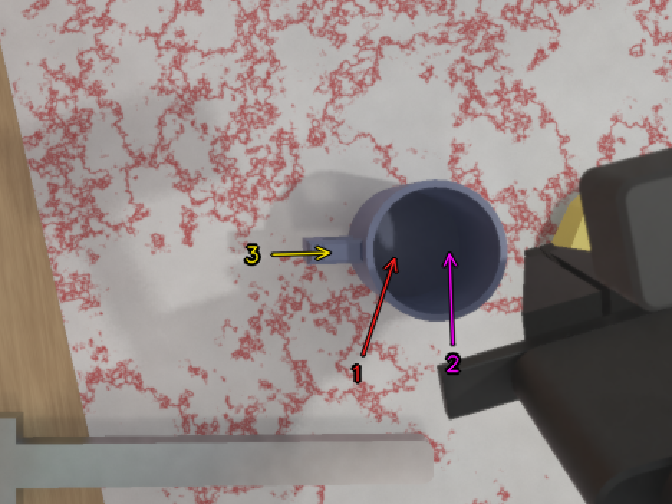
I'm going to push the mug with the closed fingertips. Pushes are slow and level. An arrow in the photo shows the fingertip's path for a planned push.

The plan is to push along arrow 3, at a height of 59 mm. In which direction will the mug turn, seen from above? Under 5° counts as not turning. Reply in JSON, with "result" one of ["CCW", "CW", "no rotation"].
{"result": "no rotation"}
